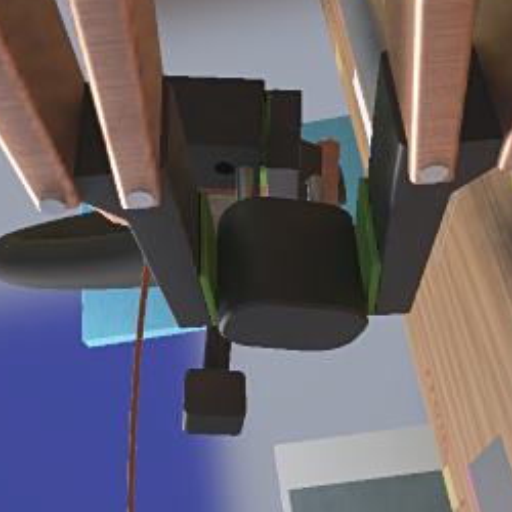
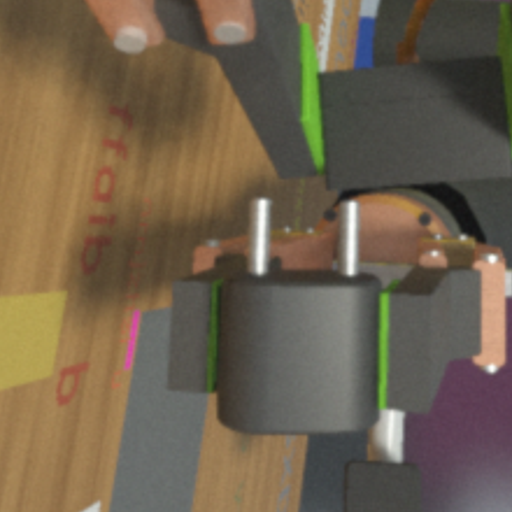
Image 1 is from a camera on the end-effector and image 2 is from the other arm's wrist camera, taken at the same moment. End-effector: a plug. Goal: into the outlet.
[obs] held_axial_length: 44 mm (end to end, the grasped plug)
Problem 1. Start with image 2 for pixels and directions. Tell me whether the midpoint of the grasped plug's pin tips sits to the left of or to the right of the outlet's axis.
left

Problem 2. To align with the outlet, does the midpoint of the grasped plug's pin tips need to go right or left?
right

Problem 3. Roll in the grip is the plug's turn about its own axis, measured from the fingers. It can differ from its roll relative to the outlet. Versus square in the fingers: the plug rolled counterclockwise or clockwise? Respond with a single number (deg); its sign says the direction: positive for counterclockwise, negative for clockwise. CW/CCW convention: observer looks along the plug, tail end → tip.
-20

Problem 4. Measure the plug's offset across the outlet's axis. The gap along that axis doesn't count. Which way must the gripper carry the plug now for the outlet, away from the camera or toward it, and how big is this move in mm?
Toward the camera, 2 mm.

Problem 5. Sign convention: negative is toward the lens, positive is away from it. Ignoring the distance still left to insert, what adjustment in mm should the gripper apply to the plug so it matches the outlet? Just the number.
-2

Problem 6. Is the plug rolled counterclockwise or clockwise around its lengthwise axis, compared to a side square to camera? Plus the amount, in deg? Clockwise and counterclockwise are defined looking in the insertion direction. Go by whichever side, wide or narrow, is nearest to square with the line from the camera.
7 degrees clockwise

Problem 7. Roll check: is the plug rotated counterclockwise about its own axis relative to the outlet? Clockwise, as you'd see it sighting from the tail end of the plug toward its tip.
no

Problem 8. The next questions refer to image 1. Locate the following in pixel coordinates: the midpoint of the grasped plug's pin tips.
[279, 174]

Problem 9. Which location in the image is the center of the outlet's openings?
[188, 166]

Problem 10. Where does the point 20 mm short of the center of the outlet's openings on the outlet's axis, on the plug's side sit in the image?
[179, 230]

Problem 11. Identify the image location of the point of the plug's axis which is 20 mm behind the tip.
[285, 239]

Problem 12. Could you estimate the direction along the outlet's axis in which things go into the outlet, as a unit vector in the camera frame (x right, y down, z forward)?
[0.10, -0.84, 0.54]

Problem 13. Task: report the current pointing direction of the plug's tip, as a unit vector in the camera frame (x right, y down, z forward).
[-0.01, -0.83, 0.55]

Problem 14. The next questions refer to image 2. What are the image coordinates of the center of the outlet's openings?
[418, 183]

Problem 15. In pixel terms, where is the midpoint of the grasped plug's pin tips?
[305, 198]

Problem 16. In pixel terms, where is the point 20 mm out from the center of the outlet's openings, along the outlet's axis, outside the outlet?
[428, 282]

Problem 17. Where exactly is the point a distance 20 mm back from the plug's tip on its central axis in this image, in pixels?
[301, 296]

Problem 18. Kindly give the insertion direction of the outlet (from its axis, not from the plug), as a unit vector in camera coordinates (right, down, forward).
[-0.08, -0.99, 0.15]

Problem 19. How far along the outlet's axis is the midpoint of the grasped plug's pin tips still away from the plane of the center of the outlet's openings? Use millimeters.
1 mm

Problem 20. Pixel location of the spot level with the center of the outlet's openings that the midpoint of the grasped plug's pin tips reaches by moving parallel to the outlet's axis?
[304, 192]

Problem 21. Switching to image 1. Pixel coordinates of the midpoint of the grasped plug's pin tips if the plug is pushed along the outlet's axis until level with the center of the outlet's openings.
[280, 170]
